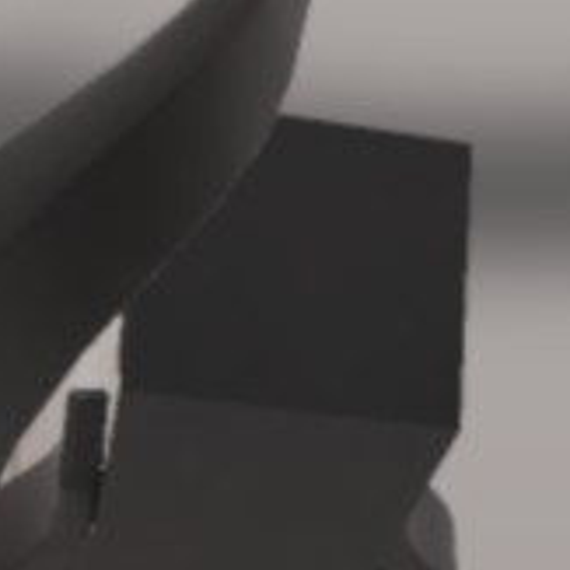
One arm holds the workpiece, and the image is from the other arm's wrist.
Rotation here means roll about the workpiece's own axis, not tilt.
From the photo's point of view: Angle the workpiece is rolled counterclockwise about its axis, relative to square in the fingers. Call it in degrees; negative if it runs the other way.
-6
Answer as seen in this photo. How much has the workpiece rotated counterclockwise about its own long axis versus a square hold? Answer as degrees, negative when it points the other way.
-6
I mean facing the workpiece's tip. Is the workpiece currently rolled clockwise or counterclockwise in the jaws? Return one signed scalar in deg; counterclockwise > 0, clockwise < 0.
-6
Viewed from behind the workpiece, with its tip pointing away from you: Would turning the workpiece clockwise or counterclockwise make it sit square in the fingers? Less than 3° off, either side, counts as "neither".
Clockwise
